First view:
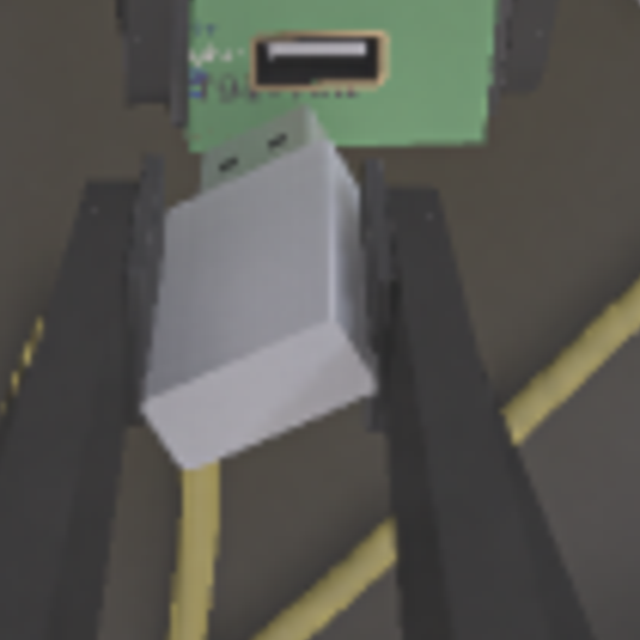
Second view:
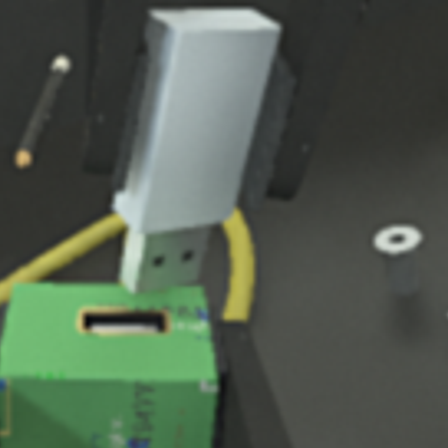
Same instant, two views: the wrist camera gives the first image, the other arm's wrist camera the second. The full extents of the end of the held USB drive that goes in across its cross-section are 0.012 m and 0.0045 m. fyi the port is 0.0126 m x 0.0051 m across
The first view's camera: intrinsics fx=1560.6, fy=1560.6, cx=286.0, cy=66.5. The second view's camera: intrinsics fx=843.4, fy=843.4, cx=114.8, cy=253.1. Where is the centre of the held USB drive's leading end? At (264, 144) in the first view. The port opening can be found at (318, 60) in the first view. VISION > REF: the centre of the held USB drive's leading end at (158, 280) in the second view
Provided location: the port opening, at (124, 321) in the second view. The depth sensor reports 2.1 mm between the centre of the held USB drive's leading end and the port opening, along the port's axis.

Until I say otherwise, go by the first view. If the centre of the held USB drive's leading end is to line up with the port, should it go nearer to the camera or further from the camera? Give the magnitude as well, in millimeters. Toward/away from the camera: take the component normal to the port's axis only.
nearer, 6.3 mm
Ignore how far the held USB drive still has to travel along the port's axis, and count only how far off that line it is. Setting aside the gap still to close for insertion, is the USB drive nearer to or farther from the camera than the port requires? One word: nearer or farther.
farther
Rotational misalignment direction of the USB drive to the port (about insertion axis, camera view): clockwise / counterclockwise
counterclockwise
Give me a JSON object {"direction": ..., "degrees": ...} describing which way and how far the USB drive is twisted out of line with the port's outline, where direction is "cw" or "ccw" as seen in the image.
{"direction": "ccw", "degrees": 29}
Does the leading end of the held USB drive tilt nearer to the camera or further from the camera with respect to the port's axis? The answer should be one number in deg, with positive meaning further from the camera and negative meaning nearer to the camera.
4
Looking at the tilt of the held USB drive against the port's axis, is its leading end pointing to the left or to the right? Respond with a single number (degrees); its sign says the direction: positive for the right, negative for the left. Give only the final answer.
7
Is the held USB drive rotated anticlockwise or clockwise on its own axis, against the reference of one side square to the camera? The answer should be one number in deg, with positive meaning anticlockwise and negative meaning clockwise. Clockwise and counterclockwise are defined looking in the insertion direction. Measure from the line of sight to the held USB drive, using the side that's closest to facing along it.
29
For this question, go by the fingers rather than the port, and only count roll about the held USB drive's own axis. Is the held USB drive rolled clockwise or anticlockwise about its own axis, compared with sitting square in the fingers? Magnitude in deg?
anticlockwise, 29 deg
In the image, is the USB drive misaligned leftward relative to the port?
Yes
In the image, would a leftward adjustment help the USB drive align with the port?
No
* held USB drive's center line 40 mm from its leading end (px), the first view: (258, 381)
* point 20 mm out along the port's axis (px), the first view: (352, 157)
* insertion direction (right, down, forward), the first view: [-0.13, -0.43, 0.89]
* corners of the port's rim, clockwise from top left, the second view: (83, 310), (165, 312), (167, 332), (81, 330)
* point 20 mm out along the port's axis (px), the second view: (128, 203)
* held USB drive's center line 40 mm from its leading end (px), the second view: (213, 34)
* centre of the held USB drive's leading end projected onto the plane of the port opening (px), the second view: (158, 291)
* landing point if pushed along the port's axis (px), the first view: (262, 135)
